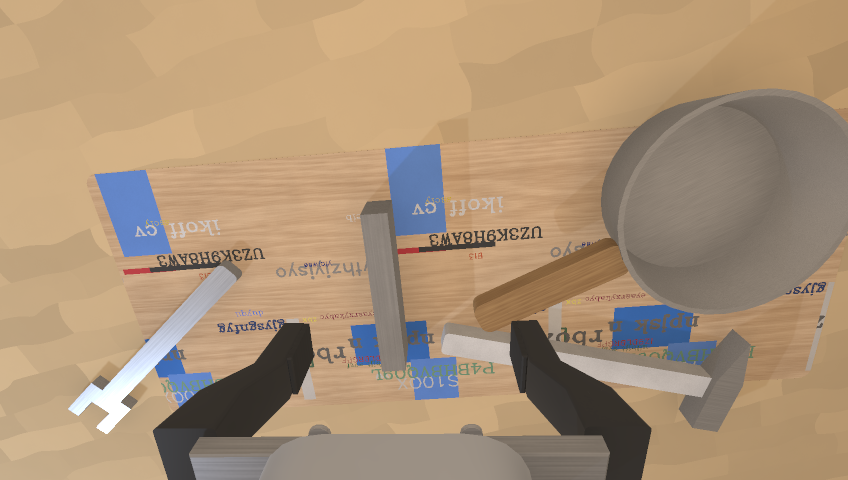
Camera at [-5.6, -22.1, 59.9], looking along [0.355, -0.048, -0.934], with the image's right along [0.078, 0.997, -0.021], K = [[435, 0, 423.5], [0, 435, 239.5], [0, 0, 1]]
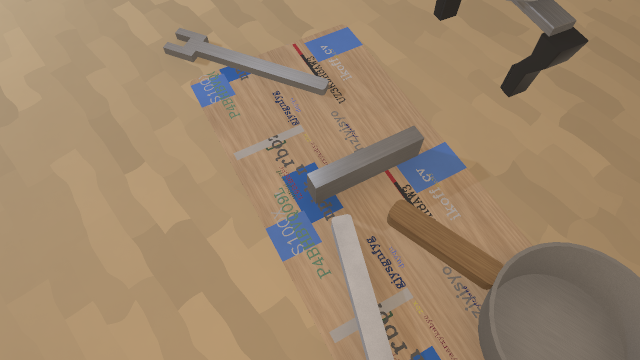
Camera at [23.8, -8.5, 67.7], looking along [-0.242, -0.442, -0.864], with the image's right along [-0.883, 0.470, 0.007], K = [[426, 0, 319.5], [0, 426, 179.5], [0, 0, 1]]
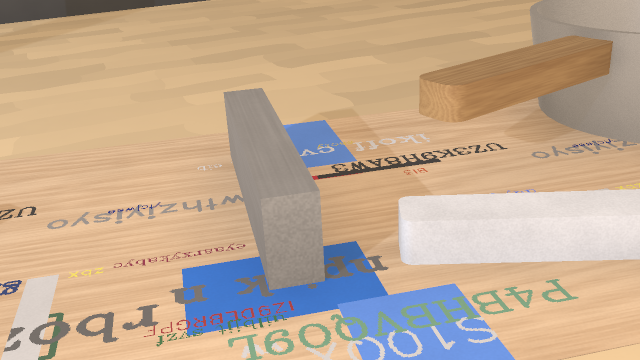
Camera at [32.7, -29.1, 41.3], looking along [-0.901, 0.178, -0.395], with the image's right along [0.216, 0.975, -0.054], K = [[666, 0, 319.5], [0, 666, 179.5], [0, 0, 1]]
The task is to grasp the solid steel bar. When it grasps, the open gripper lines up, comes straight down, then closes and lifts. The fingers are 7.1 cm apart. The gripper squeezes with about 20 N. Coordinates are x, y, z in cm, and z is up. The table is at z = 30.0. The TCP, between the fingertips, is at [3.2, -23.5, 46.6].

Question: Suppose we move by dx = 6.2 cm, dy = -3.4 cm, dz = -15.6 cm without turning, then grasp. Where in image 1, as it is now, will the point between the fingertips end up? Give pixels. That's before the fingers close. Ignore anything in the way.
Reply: [383, 292]

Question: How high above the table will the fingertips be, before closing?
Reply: 1.0 cm

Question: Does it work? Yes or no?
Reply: Yes

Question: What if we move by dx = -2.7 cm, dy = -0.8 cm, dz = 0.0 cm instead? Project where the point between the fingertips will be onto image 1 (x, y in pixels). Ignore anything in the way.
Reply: [380, 271]

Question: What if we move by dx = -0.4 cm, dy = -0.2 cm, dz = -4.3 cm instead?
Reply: [409, 275]

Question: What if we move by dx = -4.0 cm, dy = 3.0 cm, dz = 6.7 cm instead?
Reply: [541, 354]
